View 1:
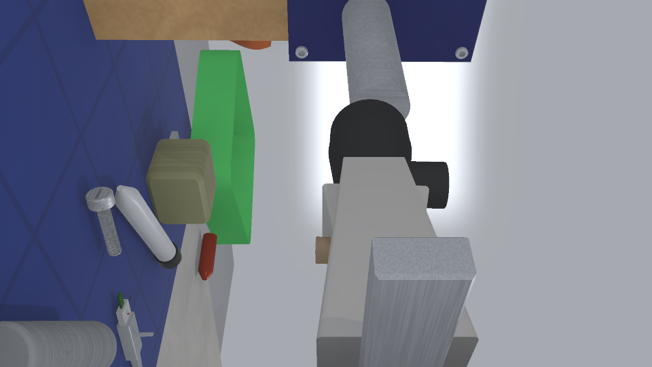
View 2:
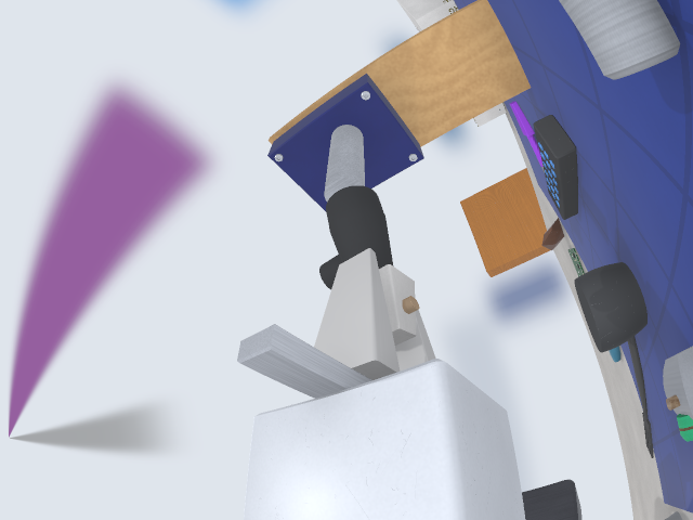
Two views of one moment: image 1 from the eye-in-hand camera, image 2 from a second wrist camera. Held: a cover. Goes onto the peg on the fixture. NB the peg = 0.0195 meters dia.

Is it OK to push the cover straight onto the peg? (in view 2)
No. Swing the cover's rear end 12° left and 8° towards the camera, pivoting on its leading end. Move the cover 3.6 mm left and 3.1 mm away from the camera. Then slide it straight on.
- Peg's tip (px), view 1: (380, 109)
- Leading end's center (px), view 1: (368, 134)
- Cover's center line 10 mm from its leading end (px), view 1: (369, 150)
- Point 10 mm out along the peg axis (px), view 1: (383, 129)
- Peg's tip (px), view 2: (344, 194)
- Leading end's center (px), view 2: (352, 205)
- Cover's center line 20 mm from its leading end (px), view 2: (362, 240)
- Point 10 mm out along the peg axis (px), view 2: (344, 207)
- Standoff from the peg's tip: 12.3 mm
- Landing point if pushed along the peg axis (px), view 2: (352, 189)
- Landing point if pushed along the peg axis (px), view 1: (365, 109)
